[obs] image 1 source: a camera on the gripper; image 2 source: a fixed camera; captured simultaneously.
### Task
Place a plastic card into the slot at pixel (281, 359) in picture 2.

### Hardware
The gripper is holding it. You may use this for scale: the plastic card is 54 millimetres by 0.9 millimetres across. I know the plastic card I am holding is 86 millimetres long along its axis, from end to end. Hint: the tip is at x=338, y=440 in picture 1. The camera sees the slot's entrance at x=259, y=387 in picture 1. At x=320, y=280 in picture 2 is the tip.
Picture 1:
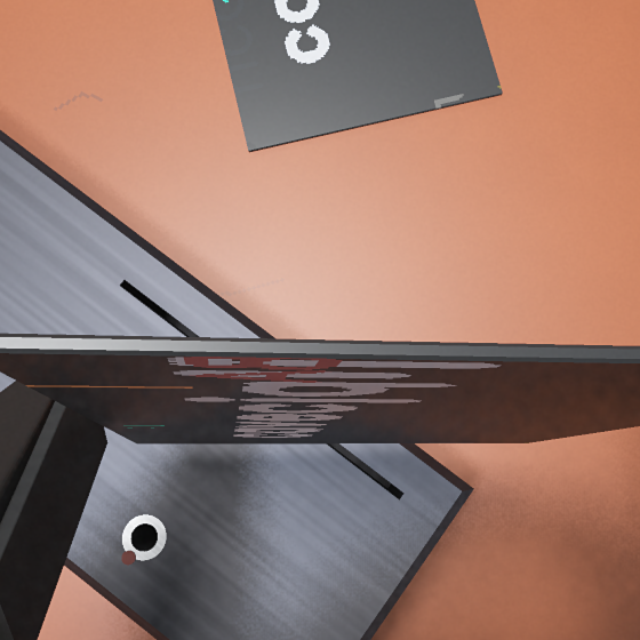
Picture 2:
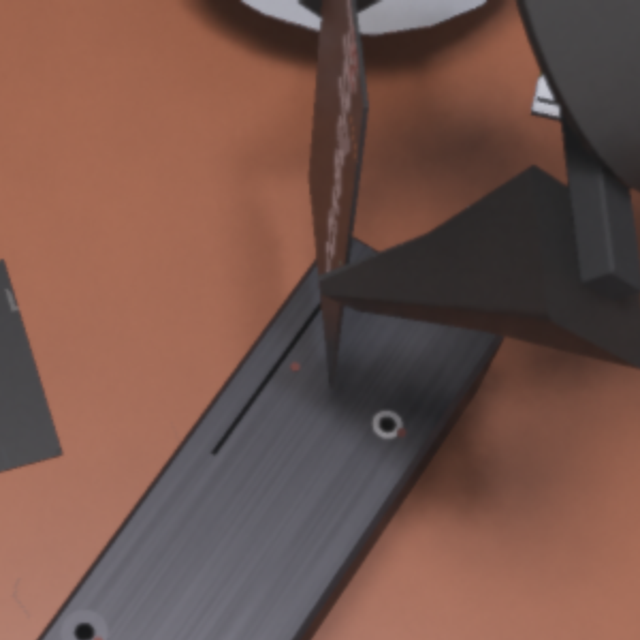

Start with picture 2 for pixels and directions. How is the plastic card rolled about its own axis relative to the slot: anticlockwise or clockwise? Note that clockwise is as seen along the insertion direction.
anticlockwise
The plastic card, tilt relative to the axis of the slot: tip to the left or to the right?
right
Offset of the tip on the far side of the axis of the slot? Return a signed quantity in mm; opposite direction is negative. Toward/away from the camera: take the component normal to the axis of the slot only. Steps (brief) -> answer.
Tip at x=320, y=280, slot at x=281, y=359
Gap along the axis ≈ 12.9 mm
Pushed straight in, it lands at x=313, y=307
Its miss has a component of 57.0 px further from the camera
Scale that way ≈ 4.11 px/mm
Offset = 57.0 / 4.11 = 13.9 mm
=> 13.9
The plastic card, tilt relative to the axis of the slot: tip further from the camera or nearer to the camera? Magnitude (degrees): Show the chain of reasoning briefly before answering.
If it were straight, the plastic card would be seen about 29° from end-on
It's seen about 35° from end-on
Its tail end leans 35 - 29 = 6° further from the camera, so its tip points nearer to the camera
=> 6 degrees nearer
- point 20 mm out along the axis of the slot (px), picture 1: x=246, y=379
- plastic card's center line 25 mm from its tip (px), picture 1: x=364, y=429
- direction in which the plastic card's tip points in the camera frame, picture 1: [-0.18, 0.27, 0.95]
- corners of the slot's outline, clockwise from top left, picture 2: x=342, y=270, x=347, y=272, x=218, y=452, x=213, y=449
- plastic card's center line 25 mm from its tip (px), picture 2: x=327, y=207
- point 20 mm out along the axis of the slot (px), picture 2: x=290, y=317
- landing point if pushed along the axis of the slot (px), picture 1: x=338, y=440
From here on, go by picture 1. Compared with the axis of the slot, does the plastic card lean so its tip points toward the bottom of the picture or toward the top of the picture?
down
